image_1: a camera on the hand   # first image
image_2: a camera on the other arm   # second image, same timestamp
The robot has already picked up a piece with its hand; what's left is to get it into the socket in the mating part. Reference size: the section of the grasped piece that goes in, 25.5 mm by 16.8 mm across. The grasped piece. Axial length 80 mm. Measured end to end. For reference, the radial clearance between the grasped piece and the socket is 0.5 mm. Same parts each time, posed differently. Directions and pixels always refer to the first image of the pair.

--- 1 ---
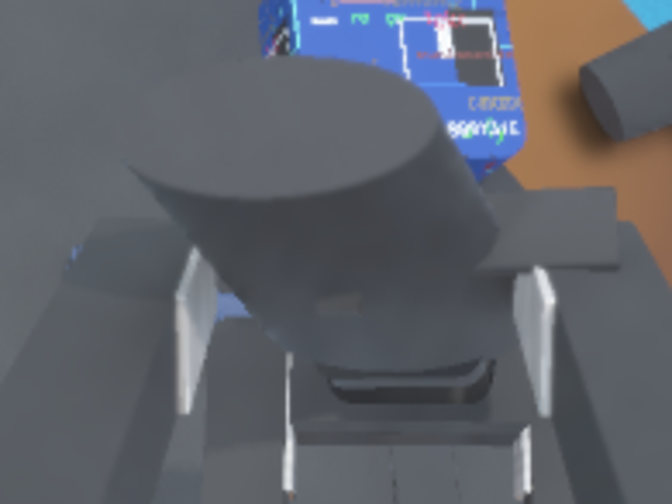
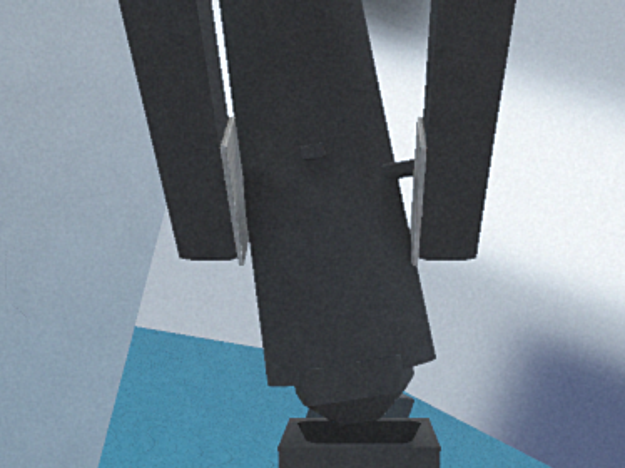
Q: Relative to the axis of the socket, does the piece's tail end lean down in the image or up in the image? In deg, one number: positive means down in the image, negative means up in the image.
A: 0.4
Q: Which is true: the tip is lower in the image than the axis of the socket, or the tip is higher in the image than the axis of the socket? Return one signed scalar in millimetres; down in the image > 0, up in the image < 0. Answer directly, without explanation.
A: -0.4
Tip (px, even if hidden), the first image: x=410, y=327
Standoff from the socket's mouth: 2.8 mm

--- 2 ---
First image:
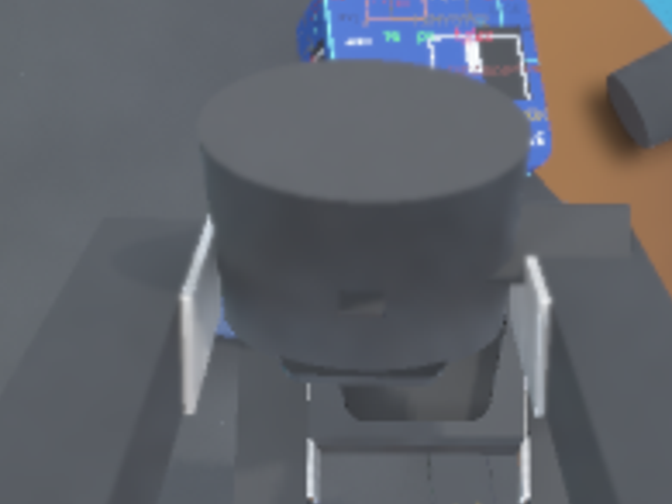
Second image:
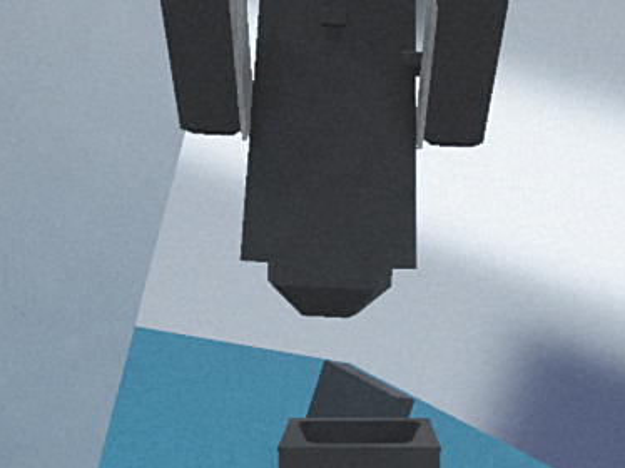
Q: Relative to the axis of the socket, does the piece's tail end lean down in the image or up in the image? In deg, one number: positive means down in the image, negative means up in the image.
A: 0.1
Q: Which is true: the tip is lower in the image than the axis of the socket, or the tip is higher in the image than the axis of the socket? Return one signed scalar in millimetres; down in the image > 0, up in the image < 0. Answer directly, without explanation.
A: -0.5
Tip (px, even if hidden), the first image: x=363, y=325
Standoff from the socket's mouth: 23.7 mm

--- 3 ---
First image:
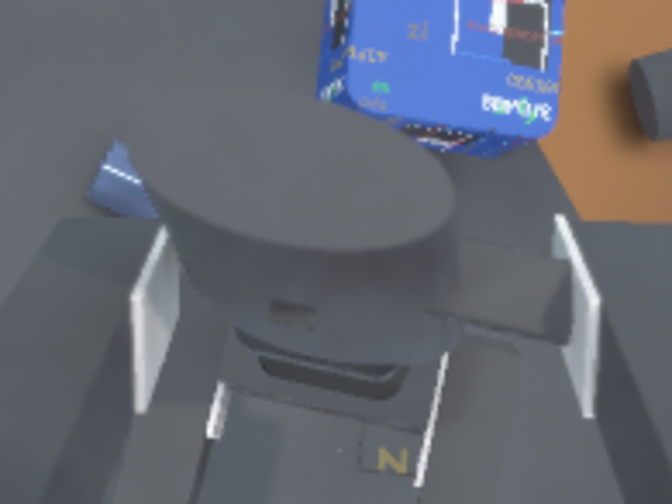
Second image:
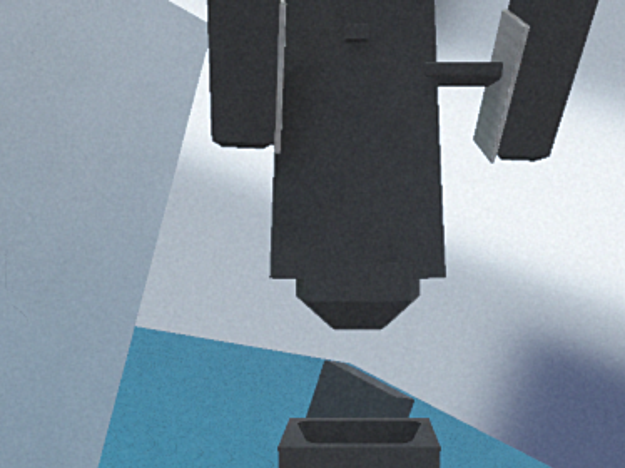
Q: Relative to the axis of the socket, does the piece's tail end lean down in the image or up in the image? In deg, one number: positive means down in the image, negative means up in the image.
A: -0.1
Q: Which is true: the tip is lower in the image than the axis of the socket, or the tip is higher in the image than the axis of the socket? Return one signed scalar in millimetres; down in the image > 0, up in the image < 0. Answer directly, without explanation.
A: -0.2
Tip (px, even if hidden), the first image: x=332, y=307
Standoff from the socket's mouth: 21.2 mm
